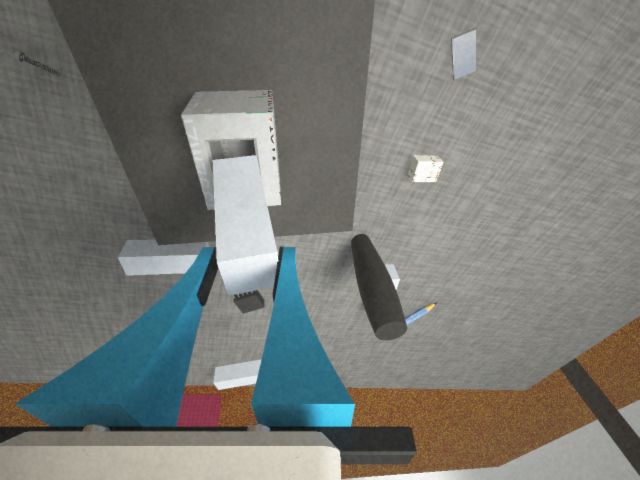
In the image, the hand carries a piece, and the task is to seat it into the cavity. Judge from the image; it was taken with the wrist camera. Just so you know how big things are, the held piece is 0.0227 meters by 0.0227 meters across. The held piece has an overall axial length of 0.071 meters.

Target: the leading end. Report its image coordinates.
(238, 175)
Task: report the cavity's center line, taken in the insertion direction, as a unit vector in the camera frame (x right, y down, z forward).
[-0.12, -0.65, 0.75]
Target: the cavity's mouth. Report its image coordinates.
(234, 162)
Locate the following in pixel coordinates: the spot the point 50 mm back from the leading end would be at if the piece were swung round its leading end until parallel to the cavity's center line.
(229, 231)
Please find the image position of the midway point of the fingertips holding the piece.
(250, 251)
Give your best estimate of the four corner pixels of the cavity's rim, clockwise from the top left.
(207, 142), (253, 140), (259, 180), (217, 182)
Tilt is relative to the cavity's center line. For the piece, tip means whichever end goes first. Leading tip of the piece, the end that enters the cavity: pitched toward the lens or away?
Toward the lens
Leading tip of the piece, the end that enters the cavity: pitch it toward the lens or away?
Away
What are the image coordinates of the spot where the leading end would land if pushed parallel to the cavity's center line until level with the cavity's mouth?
(239, 169)
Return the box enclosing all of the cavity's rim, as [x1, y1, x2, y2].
[207, 140, 259, 182]
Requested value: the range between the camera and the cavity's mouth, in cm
18.5 cm
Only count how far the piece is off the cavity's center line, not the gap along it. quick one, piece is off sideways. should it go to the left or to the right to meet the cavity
to the left
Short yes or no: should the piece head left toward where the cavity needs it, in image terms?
Yes
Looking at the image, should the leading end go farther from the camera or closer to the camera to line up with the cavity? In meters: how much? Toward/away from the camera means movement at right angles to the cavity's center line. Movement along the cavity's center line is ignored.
closer, 0.0039 m
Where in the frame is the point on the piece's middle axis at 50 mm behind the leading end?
(246, 239)
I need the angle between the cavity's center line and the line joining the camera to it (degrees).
27 degrees
